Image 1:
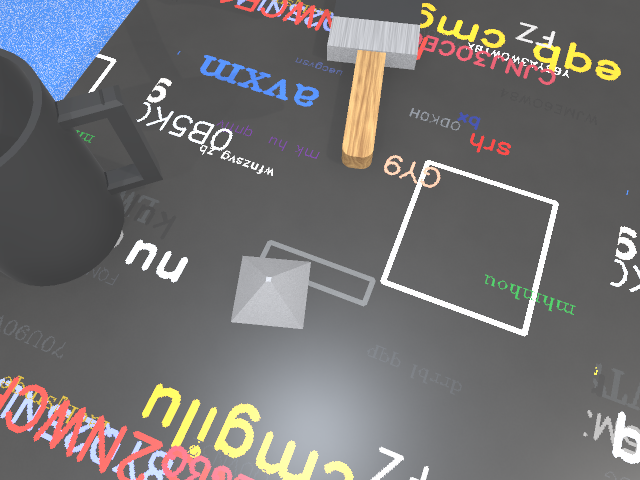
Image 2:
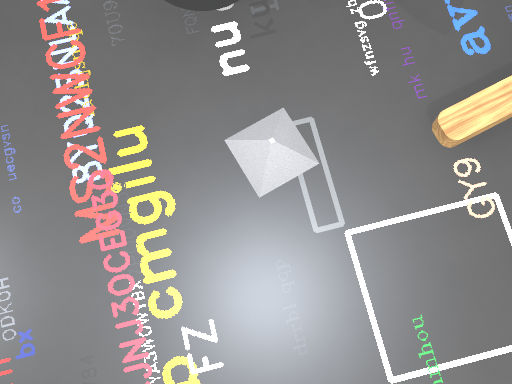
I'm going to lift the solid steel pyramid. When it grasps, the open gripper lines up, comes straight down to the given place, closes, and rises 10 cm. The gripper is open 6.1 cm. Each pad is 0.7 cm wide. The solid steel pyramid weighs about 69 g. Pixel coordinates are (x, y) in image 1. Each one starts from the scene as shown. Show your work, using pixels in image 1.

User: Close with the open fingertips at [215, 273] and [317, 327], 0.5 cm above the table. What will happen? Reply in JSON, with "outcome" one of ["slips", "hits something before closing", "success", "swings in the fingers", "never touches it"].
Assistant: Way in: clear.
The fingers overlap it by 1.2 cm from their tips.
They meet a corner or a slope.
That's too steep for friction to hold.
Answer: {"outcome": "slips"}

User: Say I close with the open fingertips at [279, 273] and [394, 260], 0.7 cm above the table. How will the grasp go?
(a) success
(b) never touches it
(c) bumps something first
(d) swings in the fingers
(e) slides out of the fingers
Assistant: Way in: a finger hits the solid steel pyramid at [267, 276].
Answer: c
